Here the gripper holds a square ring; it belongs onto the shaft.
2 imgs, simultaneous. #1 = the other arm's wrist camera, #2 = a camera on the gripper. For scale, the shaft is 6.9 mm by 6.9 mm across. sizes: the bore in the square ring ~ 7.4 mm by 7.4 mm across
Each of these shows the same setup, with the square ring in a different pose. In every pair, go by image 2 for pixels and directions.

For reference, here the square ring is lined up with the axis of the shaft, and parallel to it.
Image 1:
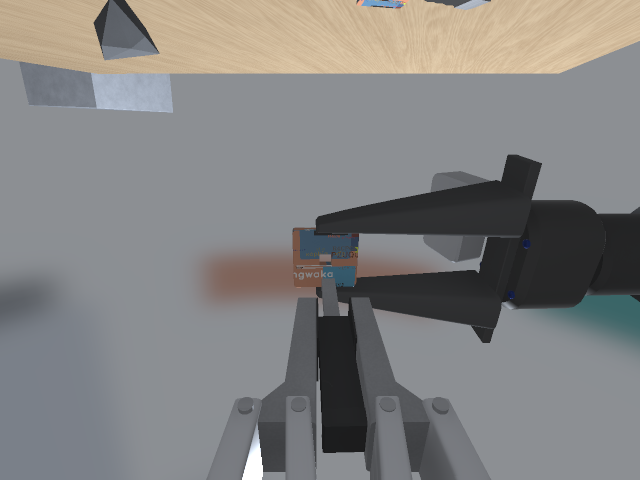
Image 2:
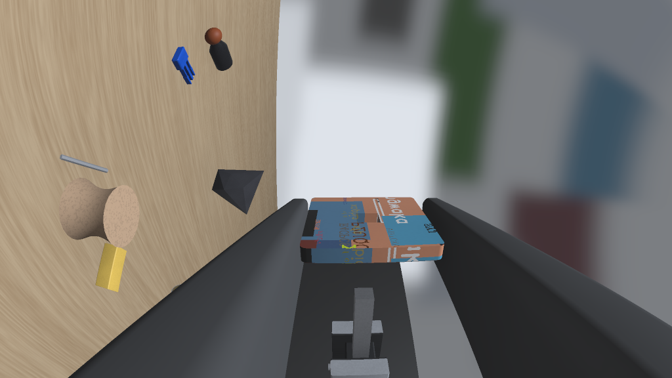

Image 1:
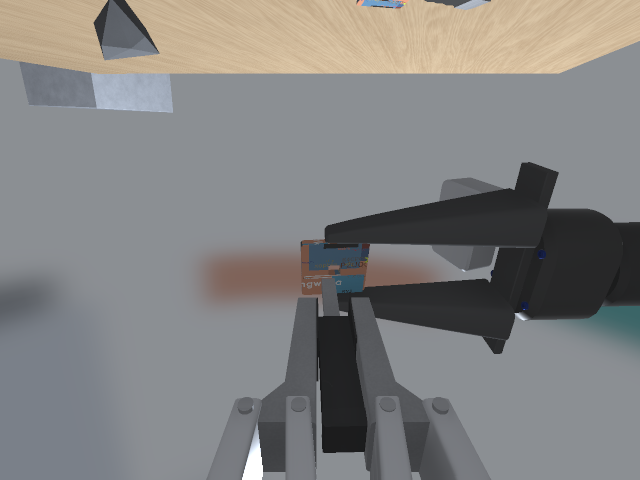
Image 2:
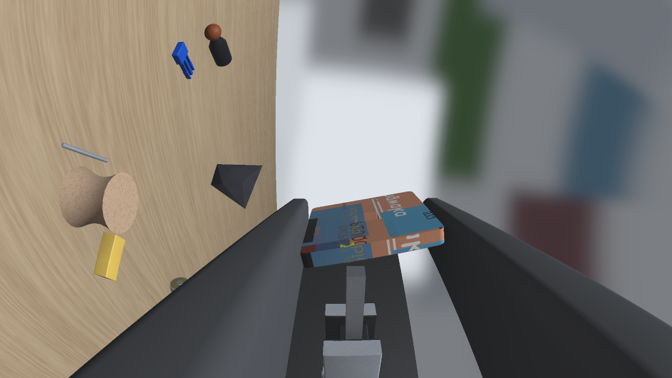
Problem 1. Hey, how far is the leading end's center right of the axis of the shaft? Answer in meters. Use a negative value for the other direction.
0.0039

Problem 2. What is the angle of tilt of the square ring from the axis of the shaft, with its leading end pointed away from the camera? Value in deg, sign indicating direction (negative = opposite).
-3
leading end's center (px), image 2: (368, 230)
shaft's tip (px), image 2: (355, 271)
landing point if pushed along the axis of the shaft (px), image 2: (366, 278)

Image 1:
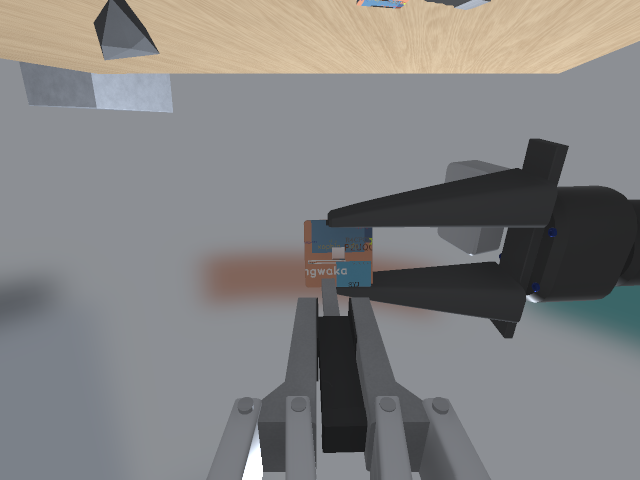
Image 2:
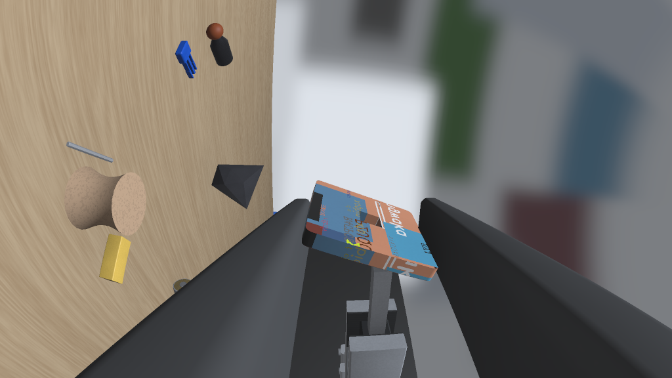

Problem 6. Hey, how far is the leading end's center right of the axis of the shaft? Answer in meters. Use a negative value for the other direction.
-0.0068
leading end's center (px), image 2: (364, 231)
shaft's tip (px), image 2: (381, 266)
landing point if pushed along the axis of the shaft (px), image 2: (362, 278)

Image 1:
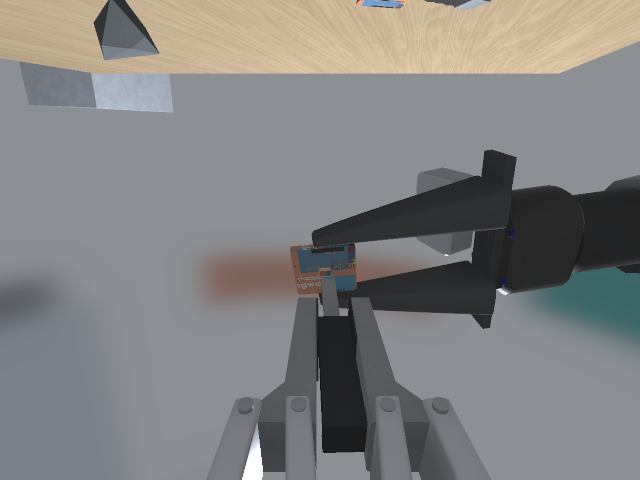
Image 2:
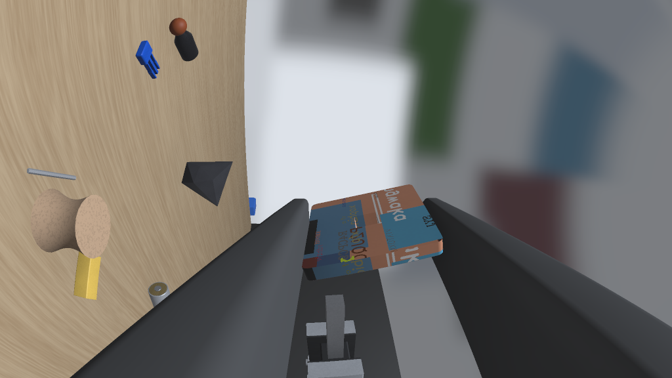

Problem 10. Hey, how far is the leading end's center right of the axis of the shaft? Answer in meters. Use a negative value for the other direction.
0.0111

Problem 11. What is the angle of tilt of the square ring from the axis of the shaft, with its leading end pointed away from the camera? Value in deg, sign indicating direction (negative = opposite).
2
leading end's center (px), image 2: (368, 232)
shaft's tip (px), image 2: (334, 301)
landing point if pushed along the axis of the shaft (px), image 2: (363, 298)

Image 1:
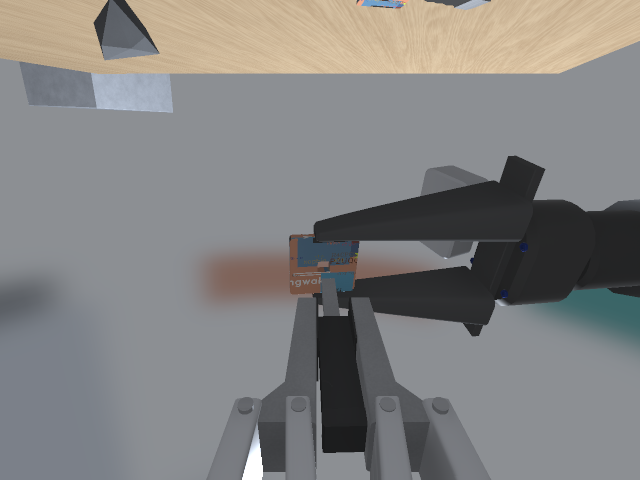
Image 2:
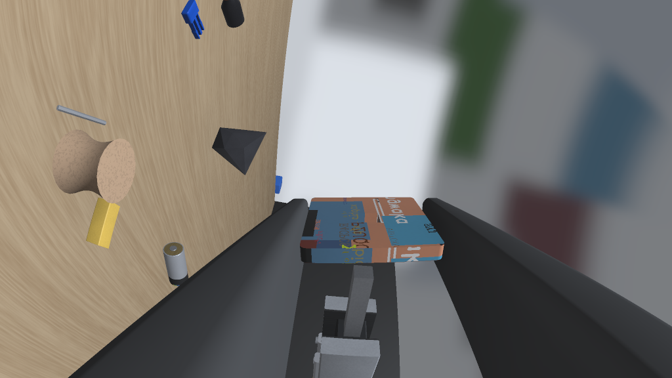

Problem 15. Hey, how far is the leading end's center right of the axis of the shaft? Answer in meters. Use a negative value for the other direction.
-0.0012

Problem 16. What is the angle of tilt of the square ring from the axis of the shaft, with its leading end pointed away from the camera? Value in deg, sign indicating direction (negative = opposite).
-5
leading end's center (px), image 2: (367, 231)
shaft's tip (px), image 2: (363, 271)
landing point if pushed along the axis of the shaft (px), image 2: (360, 269)

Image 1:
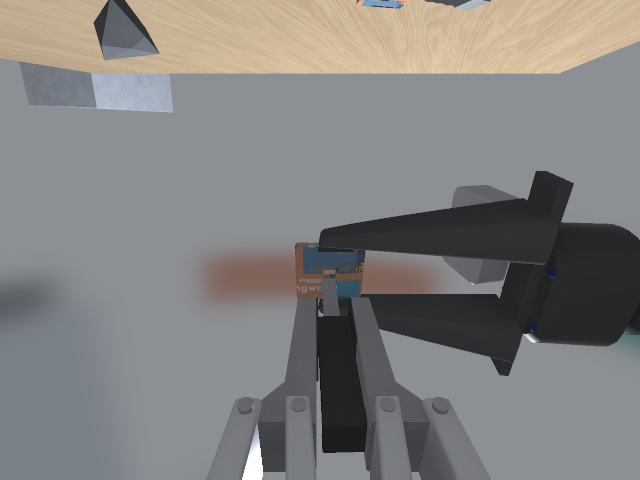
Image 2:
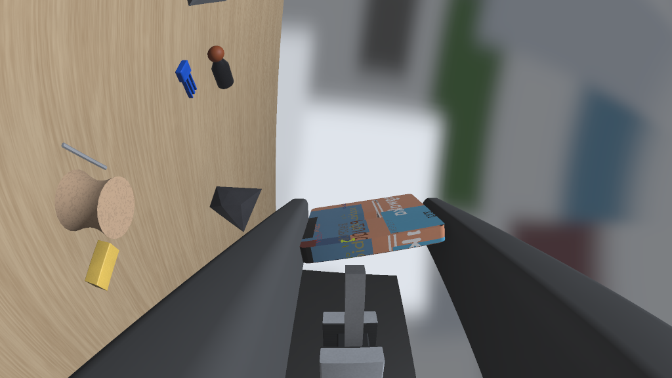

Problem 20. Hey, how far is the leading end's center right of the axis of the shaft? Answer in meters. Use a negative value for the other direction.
0.0042

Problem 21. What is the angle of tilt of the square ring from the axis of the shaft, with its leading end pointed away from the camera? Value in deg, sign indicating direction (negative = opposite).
1
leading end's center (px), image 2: (368, 229)
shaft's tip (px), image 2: (355, 269)
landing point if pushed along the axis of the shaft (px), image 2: (367, 271)
